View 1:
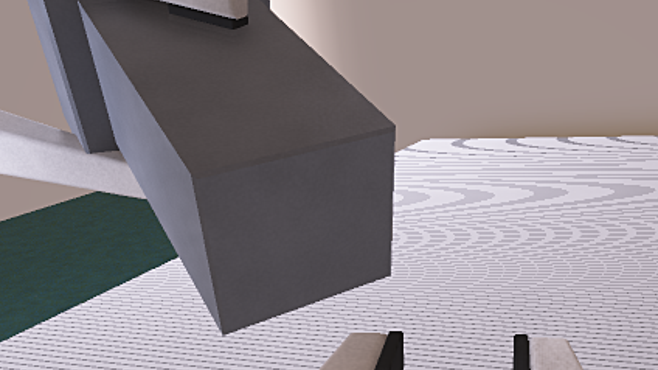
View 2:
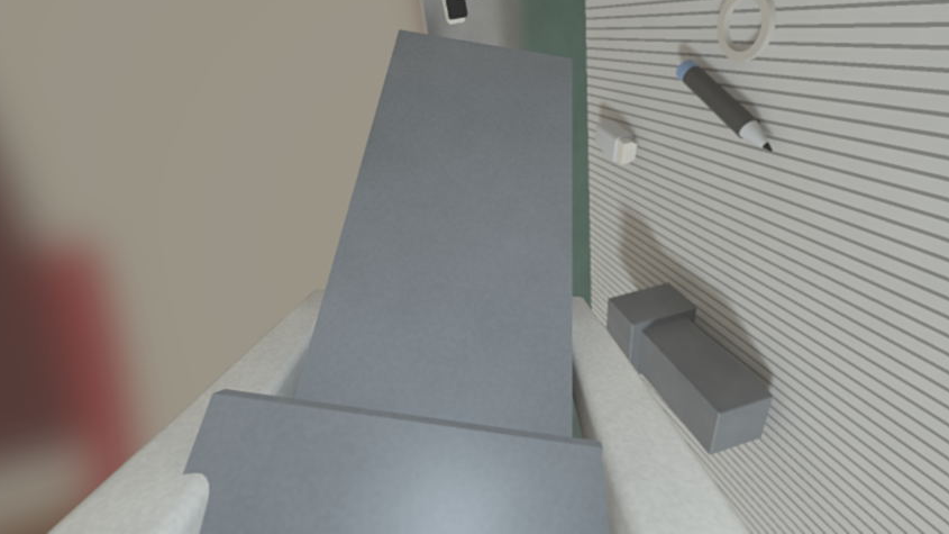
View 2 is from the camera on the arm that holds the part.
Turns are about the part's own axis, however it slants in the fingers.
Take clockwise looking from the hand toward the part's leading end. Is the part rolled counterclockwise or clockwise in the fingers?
clockwise
